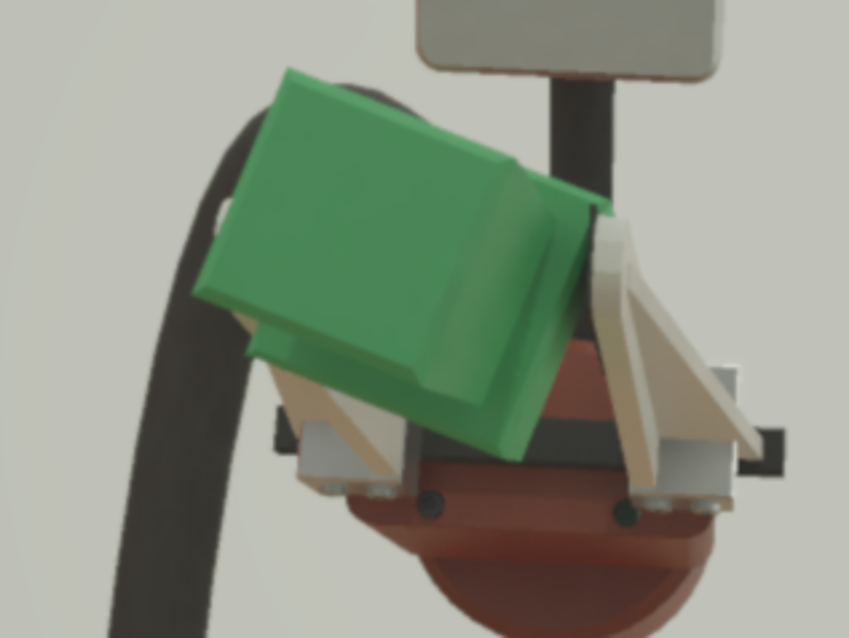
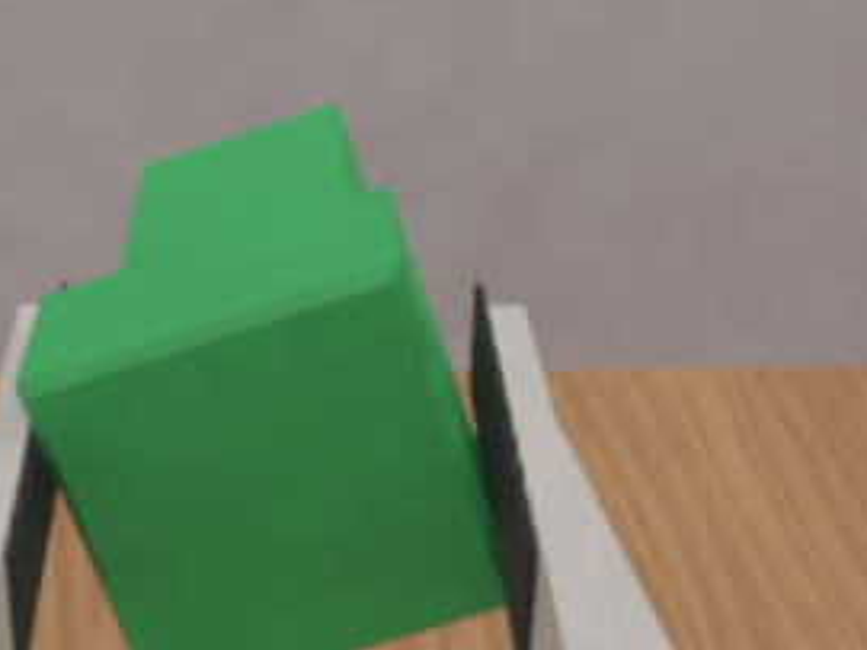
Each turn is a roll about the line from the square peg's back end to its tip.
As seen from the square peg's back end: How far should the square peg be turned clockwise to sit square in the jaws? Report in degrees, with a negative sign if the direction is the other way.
19
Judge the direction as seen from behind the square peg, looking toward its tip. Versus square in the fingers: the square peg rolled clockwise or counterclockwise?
counterclockwise
